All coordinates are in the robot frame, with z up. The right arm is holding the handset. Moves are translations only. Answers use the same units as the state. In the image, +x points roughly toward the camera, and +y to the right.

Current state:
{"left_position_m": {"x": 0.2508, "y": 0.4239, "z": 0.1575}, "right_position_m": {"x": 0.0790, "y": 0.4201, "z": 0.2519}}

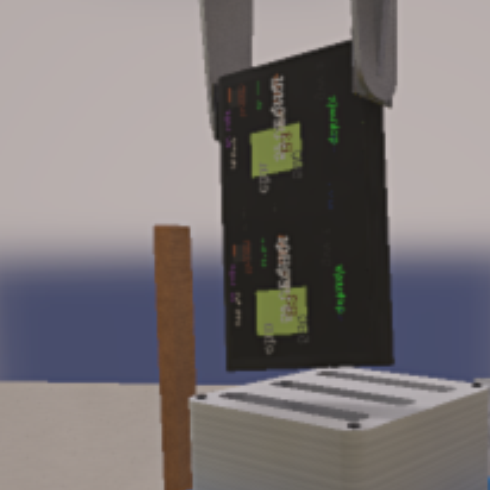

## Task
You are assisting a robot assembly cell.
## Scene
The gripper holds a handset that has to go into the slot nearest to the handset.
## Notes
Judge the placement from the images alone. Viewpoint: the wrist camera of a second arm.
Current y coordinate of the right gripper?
0.4201 m

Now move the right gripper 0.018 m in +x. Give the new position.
{"x": 0.0970, "y": 0.4201, "z": 0.2519}
